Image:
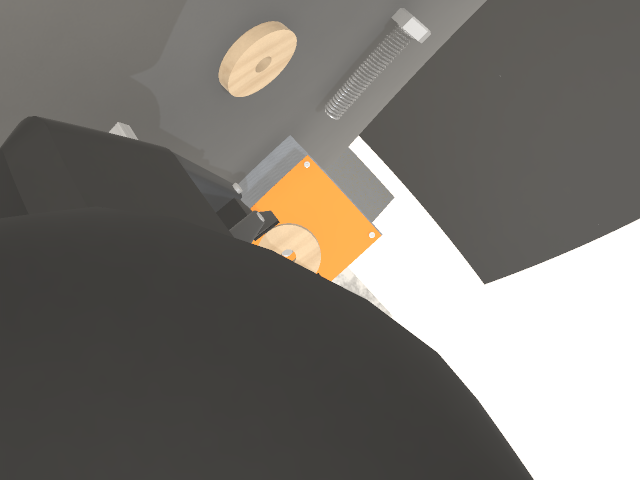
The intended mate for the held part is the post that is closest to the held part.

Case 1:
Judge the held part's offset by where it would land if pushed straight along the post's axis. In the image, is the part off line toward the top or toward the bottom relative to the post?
Toward the bottom

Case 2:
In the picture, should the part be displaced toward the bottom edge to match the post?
No

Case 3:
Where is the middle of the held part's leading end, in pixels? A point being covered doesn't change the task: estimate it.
(289, 253)

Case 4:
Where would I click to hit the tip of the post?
(286, 250)

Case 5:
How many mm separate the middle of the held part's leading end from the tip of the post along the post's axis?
Hard to tell when looking along the axis: roughly 0 to 10 mm. A side view would settle it.

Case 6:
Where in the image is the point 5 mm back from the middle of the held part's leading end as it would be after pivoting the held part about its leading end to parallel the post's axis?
(288, 255)

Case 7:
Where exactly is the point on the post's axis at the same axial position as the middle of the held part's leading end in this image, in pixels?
(284, 252)

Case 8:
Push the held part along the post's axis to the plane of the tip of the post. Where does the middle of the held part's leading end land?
(290, 252)

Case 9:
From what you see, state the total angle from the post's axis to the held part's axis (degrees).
7.7
